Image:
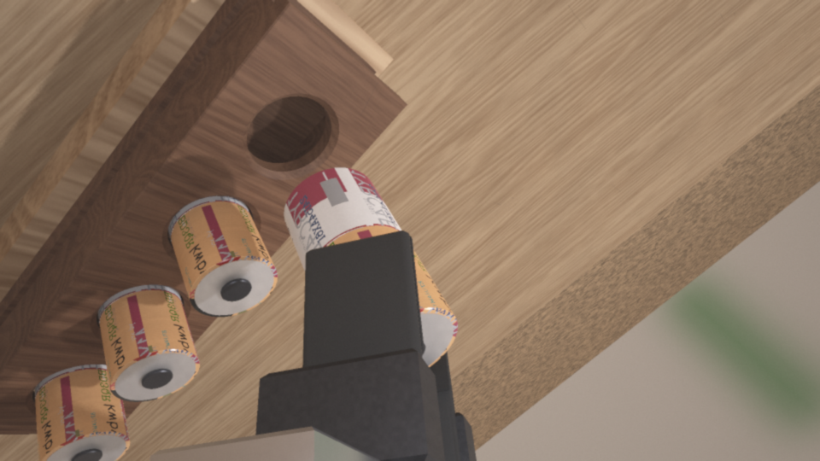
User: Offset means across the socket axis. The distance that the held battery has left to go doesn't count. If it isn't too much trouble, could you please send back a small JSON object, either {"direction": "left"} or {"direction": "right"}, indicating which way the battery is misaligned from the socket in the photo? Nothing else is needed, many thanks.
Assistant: {"direction": "left"}
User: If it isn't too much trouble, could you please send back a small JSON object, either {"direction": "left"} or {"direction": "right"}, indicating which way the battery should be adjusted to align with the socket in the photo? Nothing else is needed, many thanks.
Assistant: {"direction": "right"}
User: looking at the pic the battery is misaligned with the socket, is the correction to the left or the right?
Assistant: to the right
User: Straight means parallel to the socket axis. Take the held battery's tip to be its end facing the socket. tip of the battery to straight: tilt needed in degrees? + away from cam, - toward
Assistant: -4°
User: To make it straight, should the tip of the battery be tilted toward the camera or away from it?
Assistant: The tip should be tilted 4° toward the camera.
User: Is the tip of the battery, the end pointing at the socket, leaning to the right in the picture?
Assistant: Yes
